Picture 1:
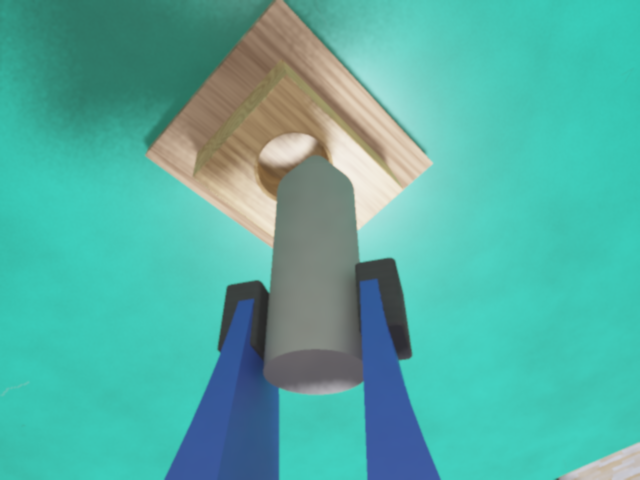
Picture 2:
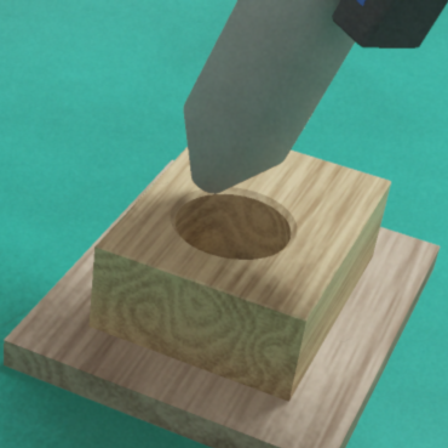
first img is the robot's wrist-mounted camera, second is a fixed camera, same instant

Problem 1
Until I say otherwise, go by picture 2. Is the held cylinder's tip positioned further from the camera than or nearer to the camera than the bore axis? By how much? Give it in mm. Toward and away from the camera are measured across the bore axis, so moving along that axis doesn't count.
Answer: 4.1 mm further

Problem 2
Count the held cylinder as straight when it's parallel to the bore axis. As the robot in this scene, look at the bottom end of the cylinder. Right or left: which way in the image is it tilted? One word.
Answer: left

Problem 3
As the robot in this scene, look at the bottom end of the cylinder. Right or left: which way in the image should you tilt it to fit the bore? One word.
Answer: right
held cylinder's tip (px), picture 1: (315, 163)
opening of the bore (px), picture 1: (294, 169)
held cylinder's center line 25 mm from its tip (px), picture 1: (315, 217)
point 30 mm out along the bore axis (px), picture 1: (304, 210)
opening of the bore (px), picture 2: (233, 221)
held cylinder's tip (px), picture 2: (206, 182)
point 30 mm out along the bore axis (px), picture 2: (252, 101)
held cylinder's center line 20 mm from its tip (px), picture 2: (246, 110)
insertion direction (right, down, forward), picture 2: [-0.08, 0.79, 0.61]
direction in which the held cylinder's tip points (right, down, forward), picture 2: [-0.39, 0.71, 0.58]
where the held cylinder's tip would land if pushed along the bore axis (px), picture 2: (203, 207)
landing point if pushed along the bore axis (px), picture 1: (313, 156)

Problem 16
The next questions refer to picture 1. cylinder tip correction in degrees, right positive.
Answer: -12

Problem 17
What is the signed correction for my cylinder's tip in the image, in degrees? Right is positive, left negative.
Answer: -12°
